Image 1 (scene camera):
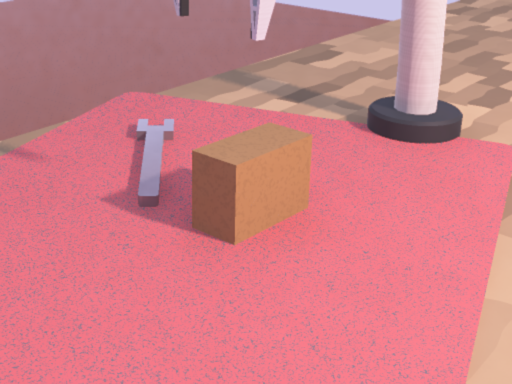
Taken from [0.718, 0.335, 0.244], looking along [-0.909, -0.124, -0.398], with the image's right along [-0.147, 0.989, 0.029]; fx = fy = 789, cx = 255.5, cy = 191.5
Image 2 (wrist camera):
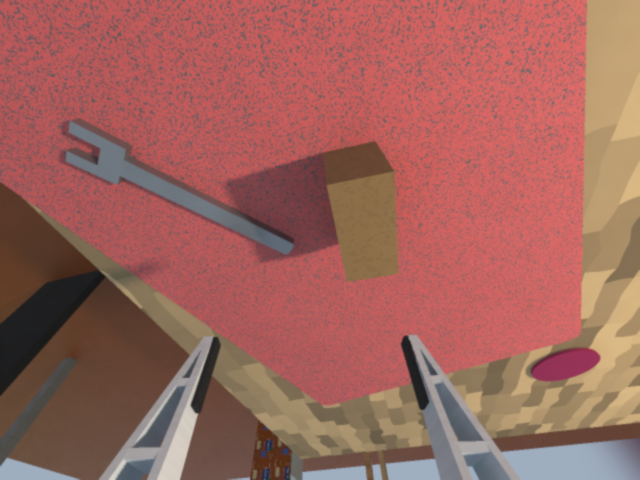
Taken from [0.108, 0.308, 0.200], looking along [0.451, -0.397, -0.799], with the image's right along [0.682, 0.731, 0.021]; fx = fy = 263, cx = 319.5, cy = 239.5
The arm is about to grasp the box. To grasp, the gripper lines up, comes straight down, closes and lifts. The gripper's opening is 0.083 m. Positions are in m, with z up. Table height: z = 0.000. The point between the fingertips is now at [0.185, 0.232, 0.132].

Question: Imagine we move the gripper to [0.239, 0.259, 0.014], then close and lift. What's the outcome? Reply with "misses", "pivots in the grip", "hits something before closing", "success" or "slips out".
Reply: success
